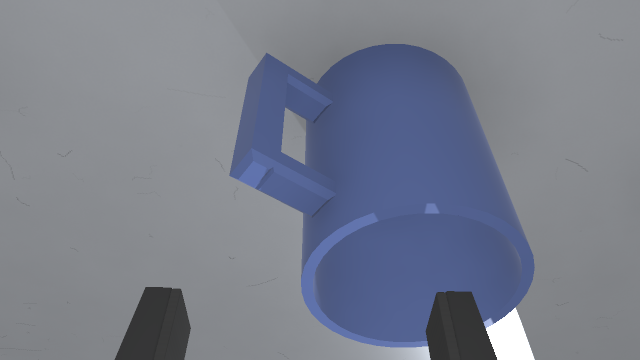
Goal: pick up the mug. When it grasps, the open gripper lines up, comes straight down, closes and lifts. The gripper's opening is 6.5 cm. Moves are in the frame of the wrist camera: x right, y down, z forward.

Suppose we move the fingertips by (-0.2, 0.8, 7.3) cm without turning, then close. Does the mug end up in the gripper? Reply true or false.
false

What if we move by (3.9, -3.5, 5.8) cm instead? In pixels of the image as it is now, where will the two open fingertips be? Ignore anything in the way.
(329, 178) and (500, 181)

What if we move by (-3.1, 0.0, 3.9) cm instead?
(125, 280) and (316, 282)

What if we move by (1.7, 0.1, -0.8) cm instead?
(246, 319) and (505, 322)
